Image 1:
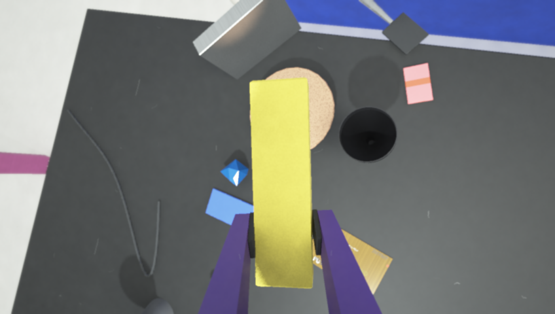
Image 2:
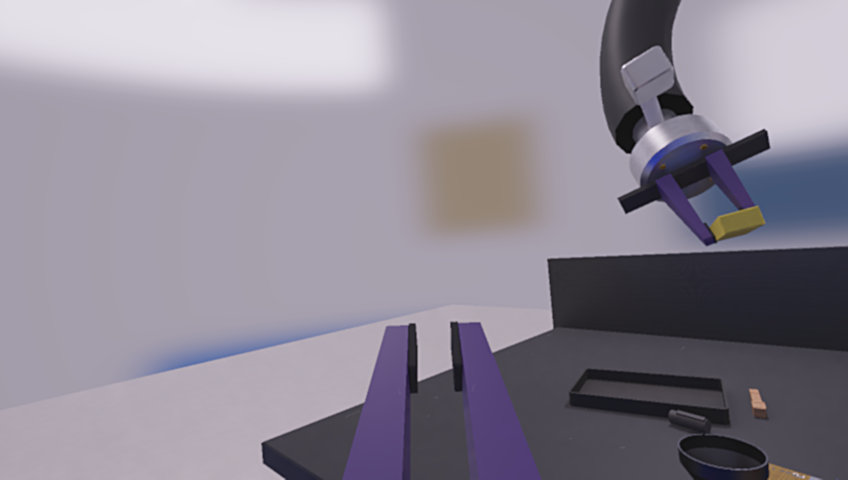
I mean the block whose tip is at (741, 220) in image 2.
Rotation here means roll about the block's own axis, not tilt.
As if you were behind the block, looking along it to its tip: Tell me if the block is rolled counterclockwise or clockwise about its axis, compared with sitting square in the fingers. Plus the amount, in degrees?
Counterclockwise, 9°
